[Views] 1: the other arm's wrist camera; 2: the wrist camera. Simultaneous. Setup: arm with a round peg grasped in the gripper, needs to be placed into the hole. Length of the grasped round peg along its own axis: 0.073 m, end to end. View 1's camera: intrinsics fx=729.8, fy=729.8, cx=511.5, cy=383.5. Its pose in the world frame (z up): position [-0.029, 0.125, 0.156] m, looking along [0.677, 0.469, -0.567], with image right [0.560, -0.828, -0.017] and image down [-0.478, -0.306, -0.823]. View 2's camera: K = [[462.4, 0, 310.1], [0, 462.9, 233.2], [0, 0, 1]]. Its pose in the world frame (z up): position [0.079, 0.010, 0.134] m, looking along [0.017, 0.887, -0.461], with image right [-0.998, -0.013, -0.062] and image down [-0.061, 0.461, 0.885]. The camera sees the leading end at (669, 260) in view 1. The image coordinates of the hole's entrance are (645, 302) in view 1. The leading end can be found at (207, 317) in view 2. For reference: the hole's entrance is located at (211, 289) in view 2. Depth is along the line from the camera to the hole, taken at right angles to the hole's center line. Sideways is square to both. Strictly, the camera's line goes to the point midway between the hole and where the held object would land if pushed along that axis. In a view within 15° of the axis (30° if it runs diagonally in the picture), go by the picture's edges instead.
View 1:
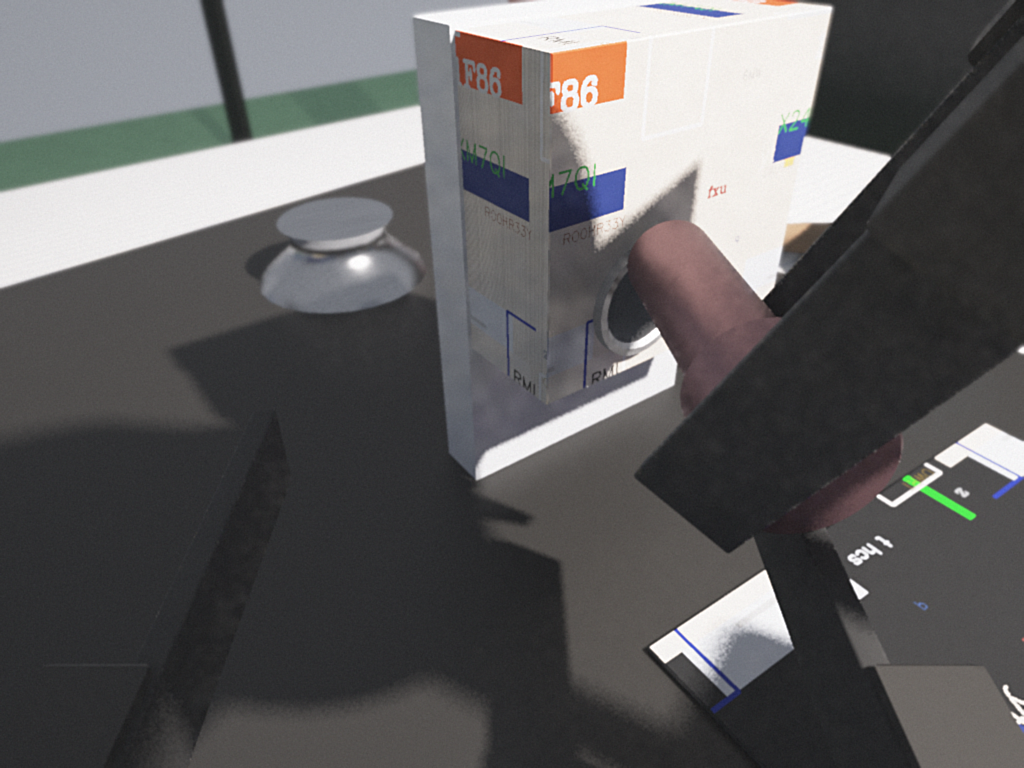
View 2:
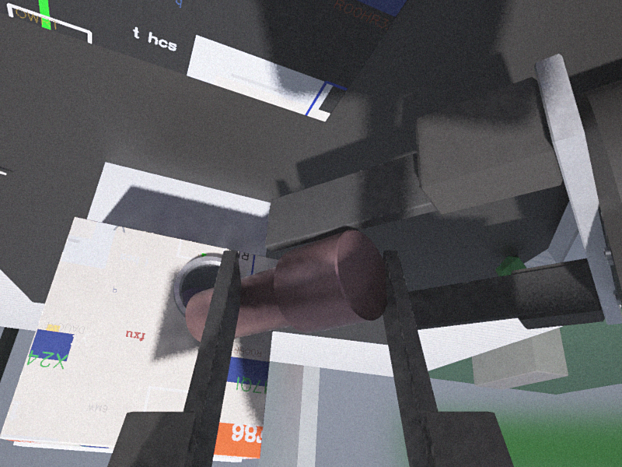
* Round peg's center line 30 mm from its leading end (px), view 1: (715, 327)
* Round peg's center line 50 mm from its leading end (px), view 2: (304, 290)
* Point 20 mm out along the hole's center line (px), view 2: (220, 273)
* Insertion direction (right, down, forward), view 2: [-0.36, 0.41, 0.84]
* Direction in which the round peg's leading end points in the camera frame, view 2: [-0.76, 0.28, 0.59]
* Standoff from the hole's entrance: 5.8 mm
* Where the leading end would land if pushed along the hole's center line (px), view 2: (205, 320)
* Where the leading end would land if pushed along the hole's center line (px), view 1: (651, 252)
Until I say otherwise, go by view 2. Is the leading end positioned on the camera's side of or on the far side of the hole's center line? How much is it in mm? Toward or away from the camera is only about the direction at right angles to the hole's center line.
Camera's side, 12.4 mm
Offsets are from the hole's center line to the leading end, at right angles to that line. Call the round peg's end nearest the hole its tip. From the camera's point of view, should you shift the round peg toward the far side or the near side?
The far side
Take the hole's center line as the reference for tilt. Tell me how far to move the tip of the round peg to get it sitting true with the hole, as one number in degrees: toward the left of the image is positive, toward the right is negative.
-25.7°
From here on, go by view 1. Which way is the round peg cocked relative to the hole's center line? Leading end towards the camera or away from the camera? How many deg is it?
Away, 23.4°
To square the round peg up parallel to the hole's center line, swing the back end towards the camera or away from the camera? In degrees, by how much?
Away, 23.4°
